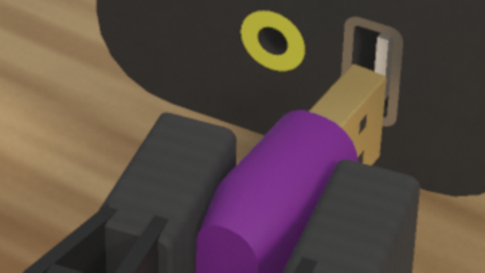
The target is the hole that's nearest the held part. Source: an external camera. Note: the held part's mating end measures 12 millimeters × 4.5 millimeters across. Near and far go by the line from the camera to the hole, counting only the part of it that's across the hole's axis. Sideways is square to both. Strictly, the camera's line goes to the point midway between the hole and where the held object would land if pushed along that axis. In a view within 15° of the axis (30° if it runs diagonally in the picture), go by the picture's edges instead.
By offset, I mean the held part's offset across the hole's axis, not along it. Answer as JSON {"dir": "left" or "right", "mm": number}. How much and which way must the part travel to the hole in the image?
{"dir": "left", "mm": 2.2}
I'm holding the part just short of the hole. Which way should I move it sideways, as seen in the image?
Left.
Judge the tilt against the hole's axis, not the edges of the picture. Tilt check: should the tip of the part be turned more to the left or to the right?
left
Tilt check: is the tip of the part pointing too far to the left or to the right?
right
